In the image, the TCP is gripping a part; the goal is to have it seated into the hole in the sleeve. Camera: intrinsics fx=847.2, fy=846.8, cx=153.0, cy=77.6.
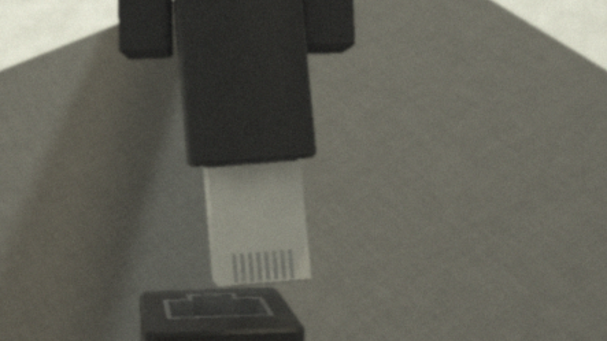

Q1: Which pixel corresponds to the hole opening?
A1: (216, 307)
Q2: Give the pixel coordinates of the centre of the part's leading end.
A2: (260, 280)
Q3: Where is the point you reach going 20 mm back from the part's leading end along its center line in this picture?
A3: (246, 123)
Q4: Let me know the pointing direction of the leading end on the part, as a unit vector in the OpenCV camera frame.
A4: [0.08, 0.99, -0.10]
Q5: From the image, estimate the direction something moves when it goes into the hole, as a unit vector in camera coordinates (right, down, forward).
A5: [0.02, 1.00, 0.02]
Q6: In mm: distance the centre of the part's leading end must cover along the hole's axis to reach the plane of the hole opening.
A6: 3.4 mm
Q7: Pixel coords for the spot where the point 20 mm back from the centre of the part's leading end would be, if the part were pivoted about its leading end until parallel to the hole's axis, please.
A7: (258, 123)
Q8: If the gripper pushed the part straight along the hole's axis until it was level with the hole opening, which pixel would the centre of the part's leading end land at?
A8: (261, 307)
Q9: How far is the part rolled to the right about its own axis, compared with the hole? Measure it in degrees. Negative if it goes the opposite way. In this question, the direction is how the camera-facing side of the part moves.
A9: -1
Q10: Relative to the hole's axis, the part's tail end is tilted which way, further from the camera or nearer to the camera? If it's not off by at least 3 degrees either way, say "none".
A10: further
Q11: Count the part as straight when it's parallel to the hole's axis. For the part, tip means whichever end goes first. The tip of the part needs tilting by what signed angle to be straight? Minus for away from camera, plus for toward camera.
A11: -7°
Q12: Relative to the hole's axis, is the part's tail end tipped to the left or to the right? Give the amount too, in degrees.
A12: 4 degrees left
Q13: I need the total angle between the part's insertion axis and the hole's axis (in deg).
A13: 8
